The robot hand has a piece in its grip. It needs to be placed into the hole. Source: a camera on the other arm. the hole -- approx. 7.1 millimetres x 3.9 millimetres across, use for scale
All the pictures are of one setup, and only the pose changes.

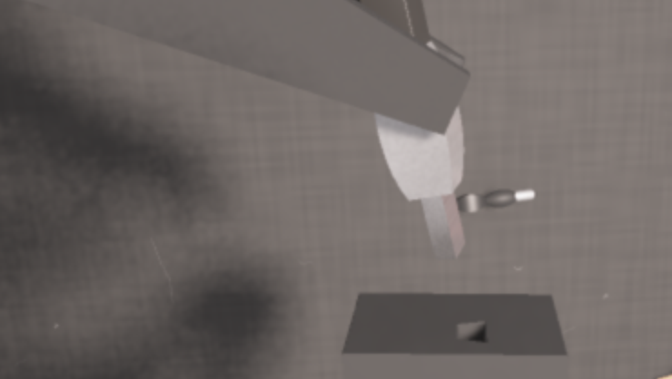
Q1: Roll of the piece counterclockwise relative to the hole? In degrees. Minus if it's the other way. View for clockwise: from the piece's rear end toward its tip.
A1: -13

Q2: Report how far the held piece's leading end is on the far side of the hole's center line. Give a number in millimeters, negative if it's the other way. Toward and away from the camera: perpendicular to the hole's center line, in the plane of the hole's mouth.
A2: 0.1

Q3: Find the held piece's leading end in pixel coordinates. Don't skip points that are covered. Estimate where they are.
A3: (450, 252)

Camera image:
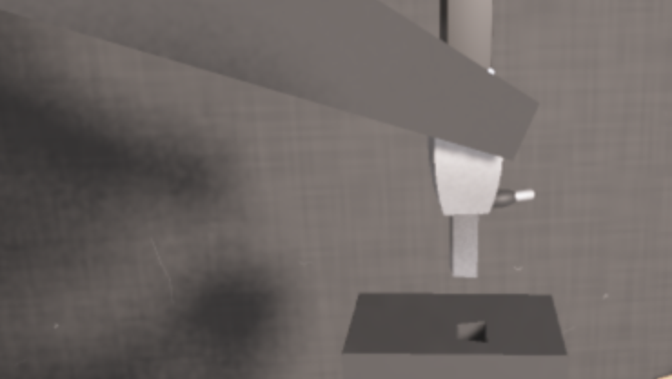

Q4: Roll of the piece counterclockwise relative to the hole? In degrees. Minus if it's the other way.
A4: 8

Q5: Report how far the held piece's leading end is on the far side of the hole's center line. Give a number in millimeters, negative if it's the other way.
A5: -0.2

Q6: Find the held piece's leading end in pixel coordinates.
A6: (462, 270)

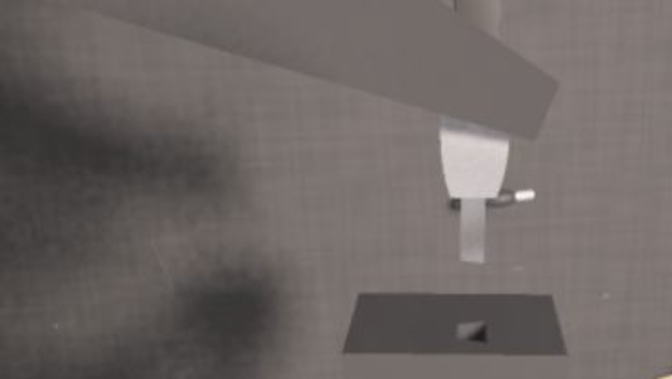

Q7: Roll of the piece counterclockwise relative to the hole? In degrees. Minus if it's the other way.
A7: 0

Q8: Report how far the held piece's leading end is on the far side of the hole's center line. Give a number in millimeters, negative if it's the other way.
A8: 0.2

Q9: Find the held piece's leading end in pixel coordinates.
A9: (471, 255)

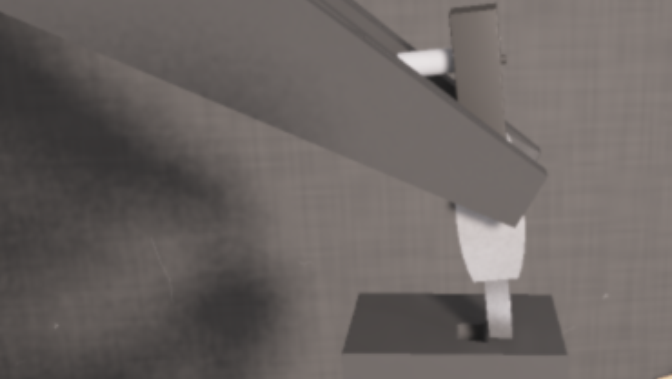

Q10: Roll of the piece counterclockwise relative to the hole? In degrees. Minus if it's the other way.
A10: -2

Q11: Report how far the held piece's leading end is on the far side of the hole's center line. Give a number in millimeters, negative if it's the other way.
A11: -1.8

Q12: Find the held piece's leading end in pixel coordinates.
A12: (500, 330)

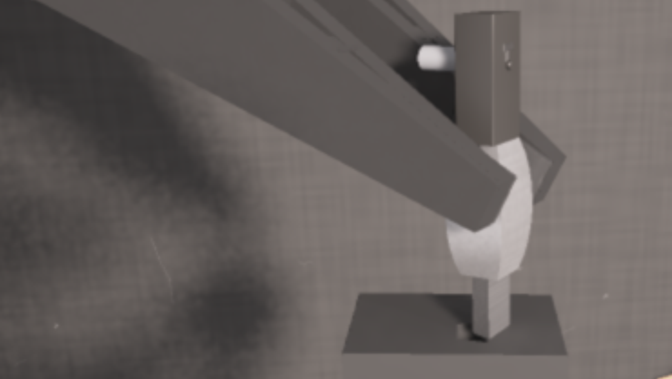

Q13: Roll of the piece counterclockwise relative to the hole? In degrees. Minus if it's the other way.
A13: -31

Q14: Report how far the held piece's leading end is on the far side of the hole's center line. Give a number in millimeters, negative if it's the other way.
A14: 0.2

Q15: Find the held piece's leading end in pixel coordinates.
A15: (490, 330)
